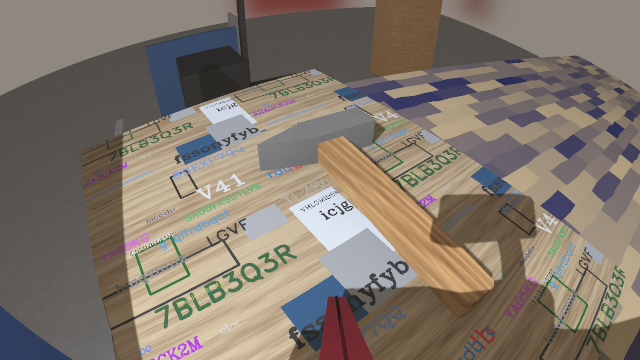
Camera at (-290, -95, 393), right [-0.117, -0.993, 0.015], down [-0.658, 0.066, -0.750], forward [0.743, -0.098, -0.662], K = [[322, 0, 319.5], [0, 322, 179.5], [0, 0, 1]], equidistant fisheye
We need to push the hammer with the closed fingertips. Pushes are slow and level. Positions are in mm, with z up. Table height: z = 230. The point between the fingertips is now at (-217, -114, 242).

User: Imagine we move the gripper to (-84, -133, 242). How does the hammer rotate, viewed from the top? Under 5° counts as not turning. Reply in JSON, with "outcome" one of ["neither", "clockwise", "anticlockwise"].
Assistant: {"outcome": "anticlockwise"}

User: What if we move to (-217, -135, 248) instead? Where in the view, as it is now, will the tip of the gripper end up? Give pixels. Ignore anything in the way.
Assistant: (378, 294)

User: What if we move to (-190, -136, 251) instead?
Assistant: (370, 247)

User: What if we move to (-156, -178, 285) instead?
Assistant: (431, 156)

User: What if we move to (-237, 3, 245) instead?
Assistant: (113, 339)

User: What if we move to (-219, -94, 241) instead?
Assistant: (298, 312)
